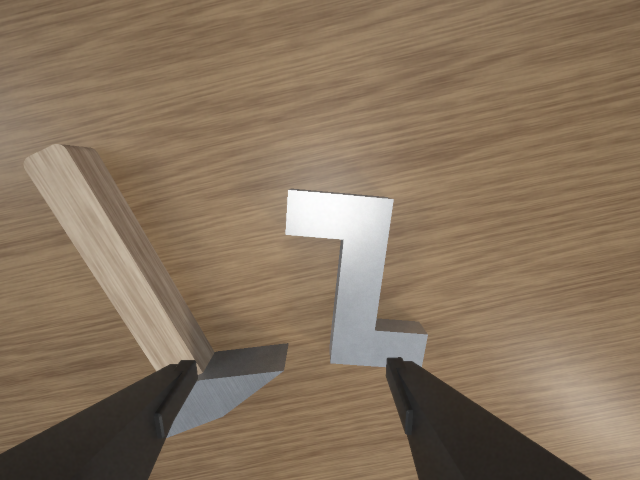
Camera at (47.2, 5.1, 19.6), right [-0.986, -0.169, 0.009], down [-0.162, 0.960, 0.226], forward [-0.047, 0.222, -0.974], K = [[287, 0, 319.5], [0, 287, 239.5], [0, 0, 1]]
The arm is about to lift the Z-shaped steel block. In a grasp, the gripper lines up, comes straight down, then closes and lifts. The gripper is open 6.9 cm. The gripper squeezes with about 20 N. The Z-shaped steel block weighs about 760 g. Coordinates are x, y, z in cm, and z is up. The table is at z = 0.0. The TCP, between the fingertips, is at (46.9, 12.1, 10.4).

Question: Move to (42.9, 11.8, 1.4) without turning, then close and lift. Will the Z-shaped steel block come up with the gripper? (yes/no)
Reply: yes

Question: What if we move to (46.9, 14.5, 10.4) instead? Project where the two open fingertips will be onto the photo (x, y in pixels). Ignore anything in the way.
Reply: (193, 423) and (372, 420)

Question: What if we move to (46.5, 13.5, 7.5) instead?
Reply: (229, 355) and (373, 353)

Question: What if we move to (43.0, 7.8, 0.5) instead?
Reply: (319, 225) and (421, 224)

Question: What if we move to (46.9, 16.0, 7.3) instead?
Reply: (217, 394) and (354, 392)

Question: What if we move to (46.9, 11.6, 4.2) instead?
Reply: (242, 289) and (362, 288)

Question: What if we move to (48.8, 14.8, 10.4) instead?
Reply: (143, 423) and (322, 420)
